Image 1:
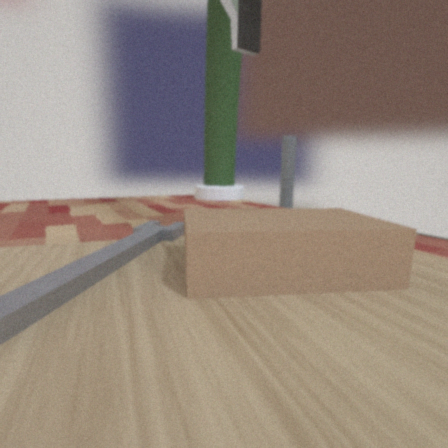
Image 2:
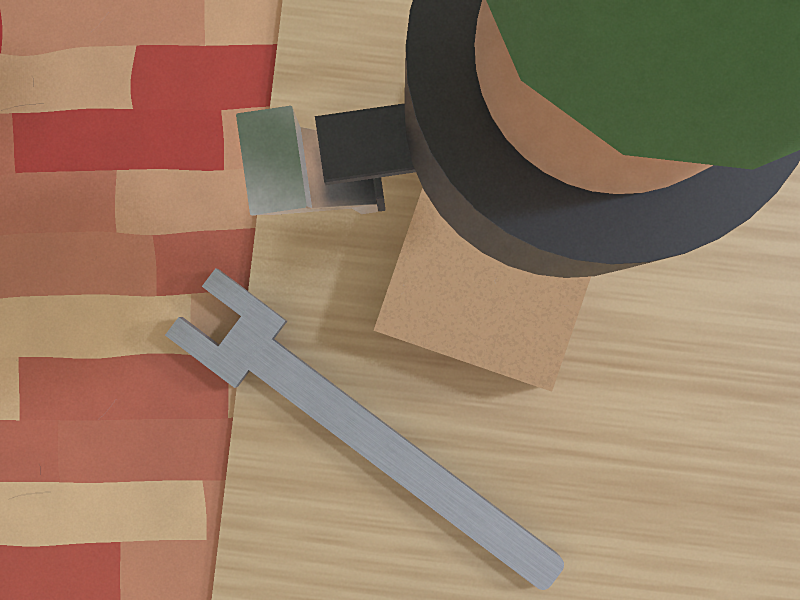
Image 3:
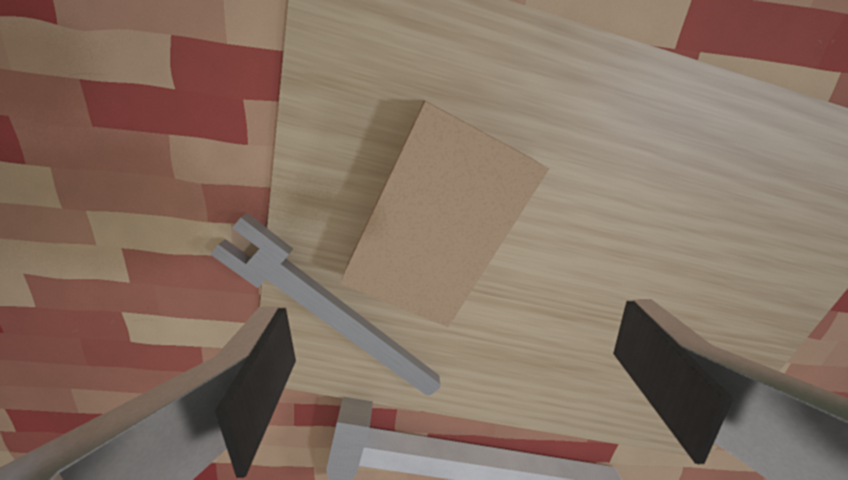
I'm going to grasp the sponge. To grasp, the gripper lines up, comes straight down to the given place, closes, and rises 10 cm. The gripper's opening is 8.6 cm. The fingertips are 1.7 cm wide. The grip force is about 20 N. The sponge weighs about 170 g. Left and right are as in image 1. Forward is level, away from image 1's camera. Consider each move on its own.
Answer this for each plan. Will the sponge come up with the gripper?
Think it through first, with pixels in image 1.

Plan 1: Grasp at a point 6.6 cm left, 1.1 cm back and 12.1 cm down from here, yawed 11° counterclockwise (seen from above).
Open fingertips: [133, 244] and [232, 279]
Their height above the table: 0.7 cm
Way in: a finger hits the sponge at [248, 228].
Answer: No

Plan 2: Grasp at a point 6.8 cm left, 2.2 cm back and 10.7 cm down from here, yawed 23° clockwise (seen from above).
Open fingertips: [164, 223] and [170, 266]
Their height above the table: 2.0 cm
Way in: clear.
The fingers overlap it by 0.9 cm from their tips.
They only catch its edge, so the first finger pushes it aside.
Answer: No

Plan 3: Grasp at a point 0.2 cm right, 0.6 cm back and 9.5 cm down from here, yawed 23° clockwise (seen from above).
Open fingertips: [270, 203] and [345, 229]
Their height above the table: 3.2 cm
Way in: clear.
Between the pads: nothing. They close 0.2 cm short of it.
Answer: No

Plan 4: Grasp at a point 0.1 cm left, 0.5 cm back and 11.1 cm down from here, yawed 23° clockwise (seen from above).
Open fingertips: [266, 225] and [335, 265]
Their height above the table: 1.6 cm
Way in: clear.
The fingers overlap it by 1.4 cm from their tips.
Width at the pads: 6.9 cm
Once gripped, the pads press on it head-on.
Weight: about 170 g
Center of mass: [281, 243], 0.7 cm horizontally from the middle of where it's gripped
The pads can hold that.
Answer: Yes

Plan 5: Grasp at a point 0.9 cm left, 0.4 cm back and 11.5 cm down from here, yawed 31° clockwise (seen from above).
Open fingertips: [262, 230] and [302, 273]
Their height above the table: 1.2 cm
Way in: clear.
The fingers overlap it by 1.8 cm from their tips.
Width at the pads: 6.8 cm
Once gripped, the pads press on it head-on.
Weight: about 170 g
Center of mass: [281, 243], 0.1 cm horizontally from the middle of where it's gripped
The pads can hold that.
Answer: Yes

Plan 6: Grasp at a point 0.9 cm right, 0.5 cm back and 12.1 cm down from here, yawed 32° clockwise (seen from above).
Open fingertips: [288, 239] and [341, 287]
Their height above the table: 0.7 cm
Way in: clear.
The fingers overlap it by 2.3 cm from their tips.
Width at the pads: 6.9 cm
Once gripped, the pads press on it head-on.
Weight: about 170 g
Center of mass: [281, 243], 1.6 cm horizontally from the middle of where it's gripped
The pads can hold that.
Answer: Yes

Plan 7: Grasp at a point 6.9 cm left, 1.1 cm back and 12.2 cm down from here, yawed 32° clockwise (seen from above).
Open fingertips: [176, 240] and [157, 292]
Their height above the table: 0.6 cm
Way in: clear.
The fingers overlap it by 2.4 cm from their tips.
They meet a corner or a slope.
That's too steep for friction to hold.
Answer: No

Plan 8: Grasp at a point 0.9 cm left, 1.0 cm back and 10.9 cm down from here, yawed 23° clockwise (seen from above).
Open fingertips: [254, 223] and [319, 262]
Their height above the table: 1.9 cm
Way in: clear.
The fingers overlap it by 1.1 cm from their tips.
Width at the pads: 6.9 cm
Once gripped, the pads press on it head-on.
Weight: about 170 g
Center of mass: [281, 243], 0.2 cm horizontally from the middle of where it's gripped
The pads can hold that.
Answer: Yes
